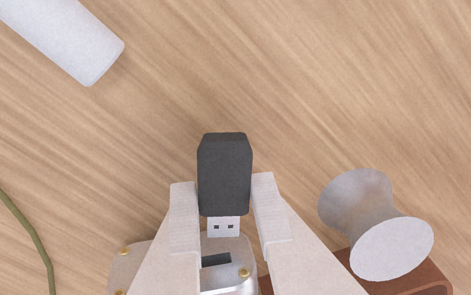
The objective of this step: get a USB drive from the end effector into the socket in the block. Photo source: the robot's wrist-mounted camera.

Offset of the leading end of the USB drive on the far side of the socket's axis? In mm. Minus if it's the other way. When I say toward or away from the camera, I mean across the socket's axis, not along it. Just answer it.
5.1
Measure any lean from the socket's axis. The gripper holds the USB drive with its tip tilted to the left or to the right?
The tip is tilted to the left.
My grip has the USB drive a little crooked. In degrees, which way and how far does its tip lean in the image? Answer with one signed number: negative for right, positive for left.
6°
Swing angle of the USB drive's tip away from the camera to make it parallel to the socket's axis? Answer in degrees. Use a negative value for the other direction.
-4
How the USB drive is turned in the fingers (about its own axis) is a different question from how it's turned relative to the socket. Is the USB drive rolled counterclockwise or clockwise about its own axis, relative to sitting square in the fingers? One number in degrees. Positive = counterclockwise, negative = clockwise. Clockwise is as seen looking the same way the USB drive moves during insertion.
-1
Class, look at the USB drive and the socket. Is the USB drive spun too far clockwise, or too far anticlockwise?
clockwise
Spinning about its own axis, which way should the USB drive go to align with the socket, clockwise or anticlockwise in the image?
It should go anticlockwise.
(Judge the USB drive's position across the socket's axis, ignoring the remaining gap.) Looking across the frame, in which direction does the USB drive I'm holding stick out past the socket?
To the right.
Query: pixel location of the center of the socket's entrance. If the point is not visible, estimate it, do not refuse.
(214, 259)
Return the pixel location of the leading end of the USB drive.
(222, 233)
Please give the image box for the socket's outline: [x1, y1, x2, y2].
[197, 251, 232, 268]
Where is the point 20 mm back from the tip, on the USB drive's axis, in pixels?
(223, 193)
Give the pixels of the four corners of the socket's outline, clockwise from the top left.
(197, 257), (230, 251), (232, 262), (198, 268)
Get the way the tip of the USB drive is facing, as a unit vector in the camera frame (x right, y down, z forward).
[0.00, 0.86, 0.51]
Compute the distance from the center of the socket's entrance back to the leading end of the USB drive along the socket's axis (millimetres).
8.0
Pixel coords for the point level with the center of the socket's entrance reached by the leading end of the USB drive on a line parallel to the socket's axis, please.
(224, 248)
